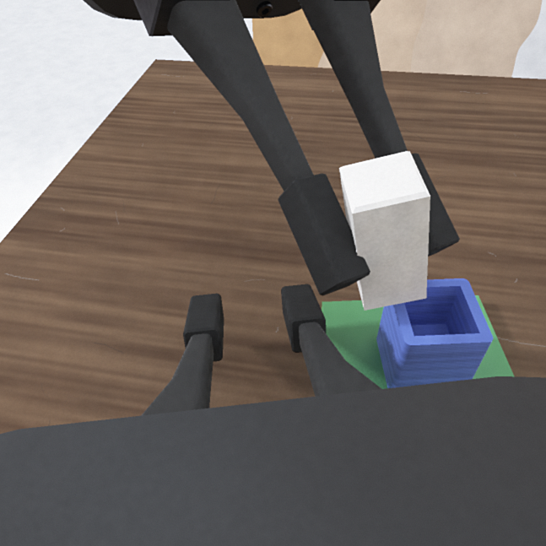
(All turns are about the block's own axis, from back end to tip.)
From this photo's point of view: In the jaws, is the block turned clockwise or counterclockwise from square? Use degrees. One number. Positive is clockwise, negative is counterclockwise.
30

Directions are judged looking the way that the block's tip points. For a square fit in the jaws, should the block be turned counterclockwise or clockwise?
Counterclockwise

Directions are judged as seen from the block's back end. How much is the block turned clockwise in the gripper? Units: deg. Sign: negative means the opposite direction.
30

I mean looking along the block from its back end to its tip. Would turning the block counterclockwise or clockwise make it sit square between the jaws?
Counterclockwise
